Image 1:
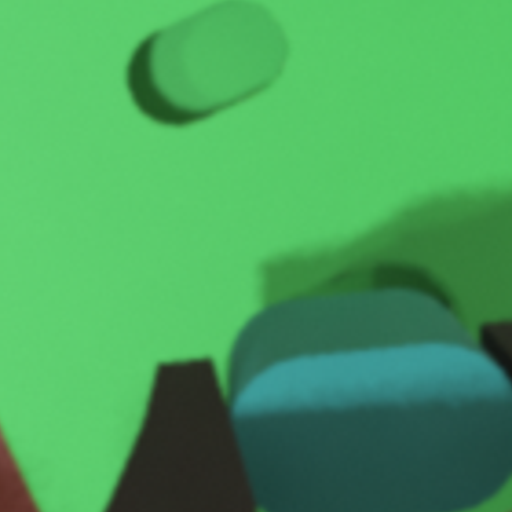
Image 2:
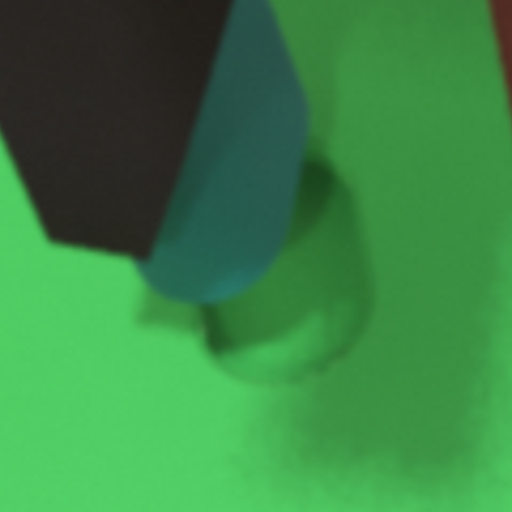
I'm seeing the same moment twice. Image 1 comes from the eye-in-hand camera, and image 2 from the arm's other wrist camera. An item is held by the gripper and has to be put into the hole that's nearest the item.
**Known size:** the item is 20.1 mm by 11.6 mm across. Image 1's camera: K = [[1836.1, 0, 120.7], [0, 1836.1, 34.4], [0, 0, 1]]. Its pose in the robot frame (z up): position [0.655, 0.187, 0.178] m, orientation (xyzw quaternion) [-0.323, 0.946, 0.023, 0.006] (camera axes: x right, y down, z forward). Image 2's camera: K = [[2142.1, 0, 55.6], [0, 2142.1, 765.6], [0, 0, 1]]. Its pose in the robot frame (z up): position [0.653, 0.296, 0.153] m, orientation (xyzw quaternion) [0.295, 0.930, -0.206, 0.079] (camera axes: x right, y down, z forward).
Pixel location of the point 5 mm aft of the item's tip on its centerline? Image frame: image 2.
(202, 140)
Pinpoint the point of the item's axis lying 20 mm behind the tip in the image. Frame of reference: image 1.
(364, 406)
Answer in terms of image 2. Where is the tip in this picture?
(220, 180)
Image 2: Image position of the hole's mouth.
(274, 255)
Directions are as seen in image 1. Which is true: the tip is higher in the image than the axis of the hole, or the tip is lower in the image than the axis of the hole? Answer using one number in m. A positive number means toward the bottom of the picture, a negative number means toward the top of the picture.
-0.002
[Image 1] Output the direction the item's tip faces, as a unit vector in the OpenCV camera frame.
[0.06, 0.02, 1.00]
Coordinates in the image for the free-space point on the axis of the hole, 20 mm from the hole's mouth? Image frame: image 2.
(222, 93)
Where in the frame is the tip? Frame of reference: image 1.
(347, 362)
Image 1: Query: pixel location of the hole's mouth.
(345, 357)
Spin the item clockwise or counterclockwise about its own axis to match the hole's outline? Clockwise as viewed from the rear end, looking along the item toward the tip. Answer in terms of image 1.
Counterclockwise
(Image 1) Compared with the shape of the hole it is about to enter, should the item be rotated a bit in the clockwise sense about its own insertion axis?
No
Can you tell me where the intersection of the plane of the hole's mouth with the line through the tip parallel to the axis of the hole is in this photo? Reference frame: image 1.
(336, 337)
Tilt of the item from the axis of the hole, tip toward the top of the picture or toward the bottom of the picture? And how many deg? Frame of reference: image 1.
3 degrees down
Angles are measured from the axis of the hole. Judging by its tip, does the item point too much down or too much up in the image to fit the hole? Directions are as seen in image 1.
down
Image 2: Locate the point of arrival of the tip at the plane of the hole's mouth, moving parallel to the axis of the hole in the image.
(248, 261)
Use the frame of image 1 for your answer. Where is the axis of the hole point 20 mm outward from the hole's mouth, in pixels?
(369, 411)
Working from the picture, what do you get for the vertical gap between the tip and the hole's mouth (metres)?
0.011
